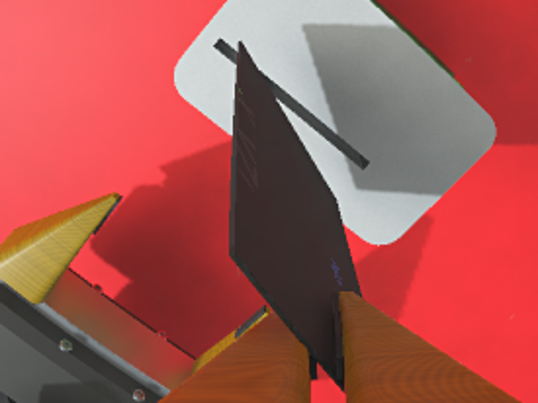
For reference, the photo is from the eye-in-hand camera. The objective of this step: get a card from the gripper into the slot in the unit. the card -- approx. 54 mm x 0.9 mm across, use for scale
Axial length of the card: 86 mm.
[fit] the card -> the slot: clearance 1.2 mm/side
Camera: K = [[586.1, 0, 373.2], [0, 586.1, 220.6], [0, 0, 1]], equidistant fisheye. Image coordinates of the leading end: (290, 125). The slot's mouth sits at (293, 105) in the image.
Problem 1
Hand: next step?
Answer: Swing the card's rear end 7 deg to the left and 7 deg nearer to the camera, pivoting on its leading end. Turn it 21 deg anticlockwise, as seen from its rear end. Move the card 2.6 mm nearer to the camera. Then push it straight in.

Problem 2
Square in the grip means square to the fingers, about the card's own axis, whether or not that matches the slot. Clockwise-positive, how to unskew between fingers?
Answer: +26°

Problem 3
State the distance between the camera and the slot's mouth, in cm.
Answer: 16.6 cm

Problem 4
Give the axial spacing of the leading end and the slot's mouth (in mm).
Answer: 11.3 mm

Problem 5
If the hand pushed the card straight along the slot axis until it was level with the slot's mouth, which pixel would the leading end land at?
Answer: (292, 114)
